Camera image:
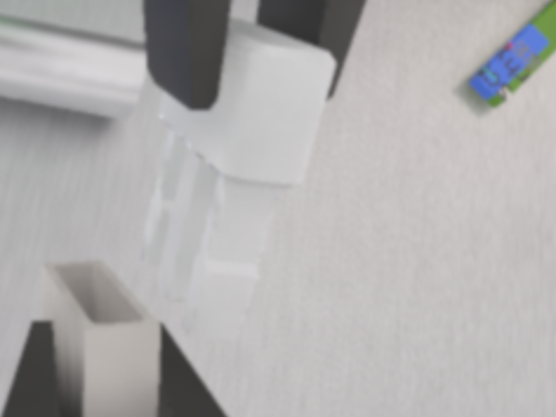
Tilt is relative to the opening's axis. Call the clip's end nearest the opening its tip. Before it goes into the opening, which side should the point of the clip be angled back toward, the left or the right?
It should be angled back toward the right.

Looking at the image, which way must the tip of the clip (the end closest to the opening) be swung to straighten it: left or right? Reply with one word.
right

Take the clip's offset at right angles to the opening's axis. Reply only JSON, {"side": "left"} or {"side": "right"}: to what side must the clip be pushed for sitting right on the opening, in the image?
{"side": "left"}

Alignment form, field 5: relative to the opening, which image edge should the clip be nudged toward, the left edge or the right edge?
Left edge

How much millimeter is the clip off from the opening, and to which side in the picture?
12.7 mm to the right

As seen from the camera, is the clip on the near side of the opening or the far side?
near

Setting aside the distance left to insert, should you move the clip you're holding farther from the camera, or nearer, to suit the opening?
Farther

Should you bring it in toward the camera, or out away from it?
Out away from it

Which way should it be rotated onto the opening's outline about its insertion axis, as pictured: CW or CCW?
CCW

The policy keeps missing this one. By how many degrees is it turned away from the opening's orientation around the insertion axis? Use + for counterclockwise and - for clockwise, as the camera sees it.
-3°

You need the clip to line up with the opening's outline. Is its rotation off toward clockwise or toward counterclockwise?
It's off toward clockwise.

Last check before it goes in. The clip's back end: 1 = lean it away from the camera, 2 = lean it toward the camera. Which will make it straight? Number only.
1

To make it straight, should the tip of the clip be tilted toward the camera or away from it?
The tip should be tilted 5° toward the camera.

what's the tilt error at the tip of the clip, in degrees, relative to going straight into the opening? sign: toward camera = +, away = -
-5°

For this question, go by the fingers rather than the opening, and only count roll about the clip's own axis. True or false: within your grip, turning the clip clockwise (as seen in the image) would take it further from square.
True

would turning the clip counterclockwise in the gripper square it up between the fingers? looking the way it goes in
yes
